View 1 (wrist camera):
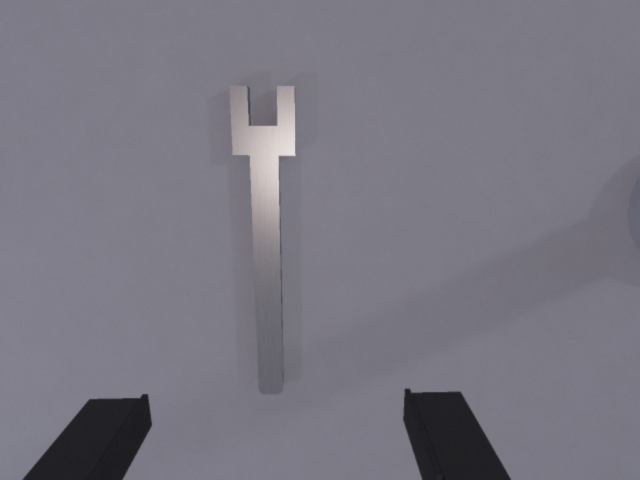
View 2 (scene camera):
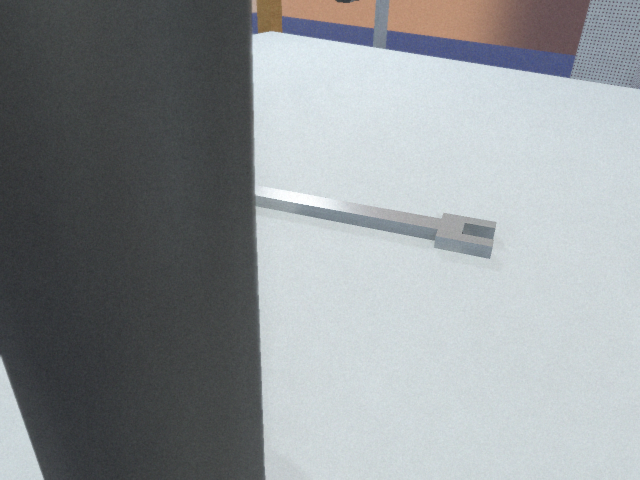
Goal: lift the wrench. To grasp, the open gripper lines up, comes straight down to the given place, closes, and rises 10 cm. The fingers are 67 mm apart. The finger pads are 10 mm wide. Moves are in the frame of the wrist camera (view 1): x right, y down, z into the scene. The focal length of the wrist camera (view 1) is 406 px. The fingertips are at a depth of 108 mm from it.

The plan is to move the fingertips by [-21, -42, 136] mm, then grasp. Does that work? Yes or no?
No

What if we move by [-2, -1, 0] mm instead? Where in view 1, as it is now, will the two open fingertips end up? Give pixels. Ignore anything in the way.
[143, 406] and [396, 401]

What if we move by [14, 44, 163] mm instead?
[274, 372] and [374, 370]

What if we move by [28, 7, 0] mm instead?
[255, 435] and [507, 430]

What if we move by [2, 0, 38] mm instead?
[200, 364] and [387, 361]

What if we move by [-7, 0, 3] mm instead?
[129, 404] and [375, 399]

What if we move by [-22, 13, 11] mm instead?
[92, 438] and [322, 433]

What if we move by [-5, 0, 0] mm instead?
[130, 409] and [383, 404]
